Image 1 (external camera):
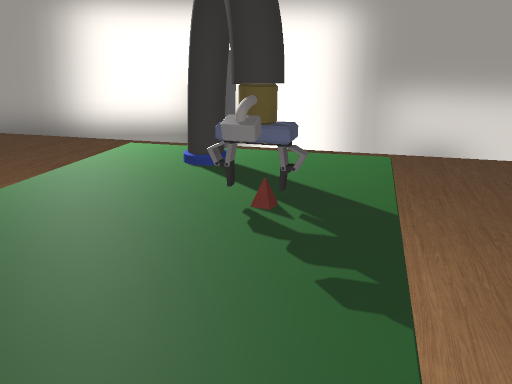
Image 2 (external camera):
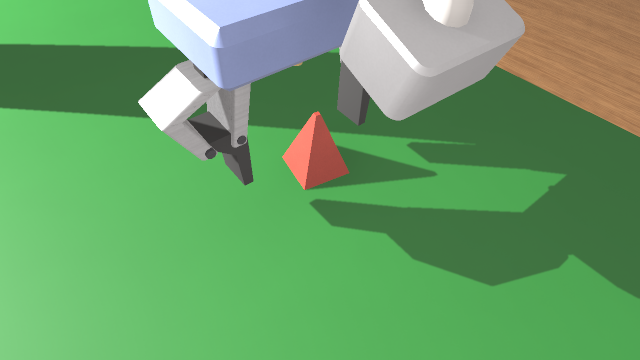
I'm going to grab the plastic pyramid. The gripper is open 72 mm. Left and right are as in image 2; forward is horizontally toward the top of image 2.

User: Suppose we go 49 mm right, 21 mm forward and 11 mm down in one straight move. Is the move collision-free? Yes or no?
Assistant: No
